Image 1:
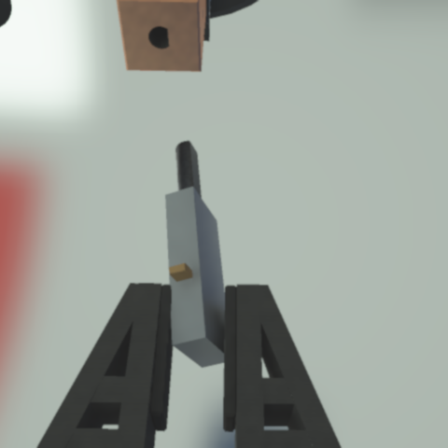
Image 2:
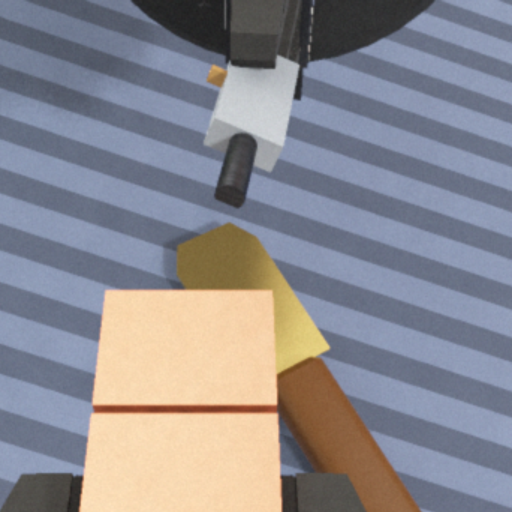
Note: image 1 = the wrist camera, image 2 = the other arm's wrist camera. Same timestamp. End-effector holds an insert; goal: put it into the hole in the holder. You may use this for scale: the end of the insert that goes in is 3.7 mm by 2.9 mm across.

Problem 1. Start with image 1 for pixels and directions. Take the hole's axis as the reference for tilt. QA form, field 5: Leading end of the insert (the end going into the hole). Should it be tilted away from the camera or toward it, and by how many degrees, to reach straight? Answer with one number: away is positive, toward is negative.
7°
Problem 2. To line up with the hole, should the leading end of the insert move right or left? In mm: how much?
Left, 6.8 mm
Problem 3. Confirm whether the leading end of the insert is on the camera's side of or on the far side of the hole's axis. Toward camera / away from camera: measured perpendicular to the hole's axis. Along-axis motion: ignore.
Far side
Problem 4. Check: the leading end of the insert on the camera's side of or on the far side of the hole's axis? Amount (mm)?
Far side, 2.3 mm
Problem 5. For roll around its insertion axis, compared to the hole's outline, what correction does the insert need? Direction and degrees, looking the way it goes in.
Clockwise 20°
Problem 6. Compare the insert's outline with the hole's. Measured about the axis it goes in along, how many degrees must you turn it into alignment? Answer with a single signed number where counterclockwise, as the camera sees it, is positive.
-20 degrees
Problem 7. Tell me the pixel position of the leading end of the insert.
(187, 148)
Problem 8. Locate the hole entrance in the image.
(160, 37)
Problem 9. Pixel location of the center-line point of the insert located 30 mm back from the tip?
(201, 330)
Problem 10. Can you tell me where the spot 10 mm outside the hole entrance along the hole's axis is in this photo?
(155, 67)
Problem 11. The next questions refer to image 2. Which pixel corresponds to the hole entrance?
(192, 340)
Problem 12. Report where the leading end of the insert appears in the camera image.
(229, 197)
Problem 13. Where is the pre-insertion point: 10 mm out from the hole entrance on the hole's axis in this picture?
(194, 262)
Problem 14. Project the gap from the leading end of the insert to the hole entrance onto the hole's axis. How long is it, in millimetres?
26.7 mm
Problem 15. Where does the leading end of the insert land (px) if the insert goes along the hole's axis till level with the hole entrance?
(229, 381)
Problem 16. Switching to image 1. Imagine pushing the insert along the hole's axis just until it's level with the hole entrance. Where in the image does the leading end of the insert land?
(195, 55)
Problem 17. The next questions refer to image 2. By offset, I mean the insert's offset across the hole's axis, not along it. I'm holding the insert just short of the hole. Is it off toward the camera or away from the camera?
It's off away from the camera.
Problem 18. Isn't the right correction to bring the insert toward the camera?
Yes
